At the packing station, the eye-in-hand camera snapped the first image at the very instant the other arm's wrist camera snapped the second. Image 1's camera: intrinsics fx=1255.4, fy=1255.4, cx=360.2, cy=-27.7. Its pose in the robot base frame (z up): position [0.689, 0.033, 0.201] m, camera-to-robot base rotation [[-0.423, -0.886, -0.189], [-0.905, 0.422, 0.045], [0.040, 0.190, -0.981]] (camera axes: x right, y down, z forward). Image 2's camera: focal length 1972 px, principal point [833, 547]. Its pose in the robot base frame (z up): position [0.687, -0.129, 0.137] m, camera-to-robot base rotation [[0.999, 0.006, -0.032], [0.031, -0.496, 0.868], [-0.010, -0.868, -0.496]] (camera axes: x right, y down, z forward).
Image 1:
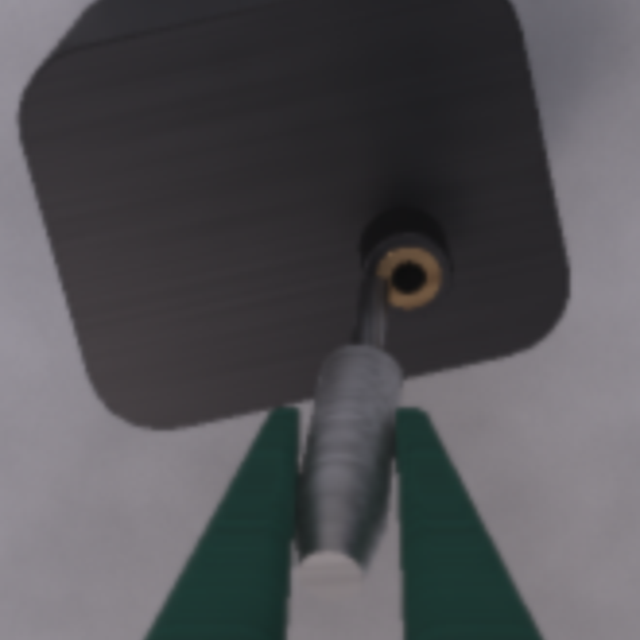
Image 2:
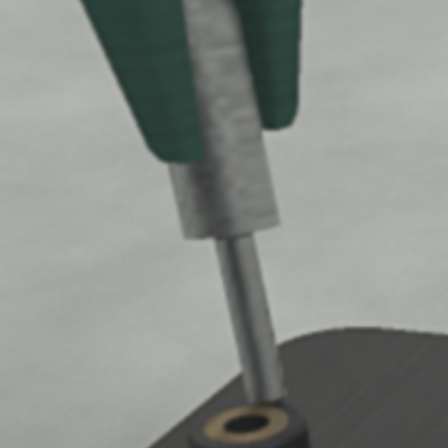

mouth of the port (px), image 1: [408, 277]
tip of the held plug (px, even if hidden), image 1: [375, 284]
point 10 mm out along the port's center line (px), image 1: [414, 312]
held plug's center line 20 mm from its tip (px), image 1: [359, 390]
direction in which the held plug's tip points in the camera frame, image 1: [0.10, -0.38, 0.92]
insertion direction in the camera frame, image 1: [-0.04, -0.19, 0.98]
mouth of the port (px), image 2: [246, 424]
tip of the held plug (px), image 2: [268, 402]
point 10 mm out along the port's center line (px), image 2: [230, 334]
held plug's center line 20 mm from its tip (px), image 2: [228, 211]
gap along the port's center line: 0 mm
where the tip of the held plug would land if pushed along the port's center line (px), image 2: [269, 406]
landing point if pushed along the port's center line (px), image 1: [375, 283]
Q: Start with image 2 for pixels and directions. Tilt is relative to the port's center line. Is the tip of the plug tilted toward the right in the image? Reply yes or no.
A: yes
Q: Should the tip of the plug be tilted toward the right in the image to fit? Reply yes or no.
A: no
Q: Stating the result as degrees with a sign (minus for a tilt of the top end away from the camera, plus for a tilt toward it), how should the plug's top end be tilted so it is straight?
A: +13.9°
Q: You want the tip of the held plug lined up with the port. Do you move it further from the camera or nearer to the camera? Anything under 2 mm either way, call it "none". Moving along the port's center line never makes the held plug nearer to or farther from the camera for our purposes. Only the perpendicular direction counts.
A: nearer
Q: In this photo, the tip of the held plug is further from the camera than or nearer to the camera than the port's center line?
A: further
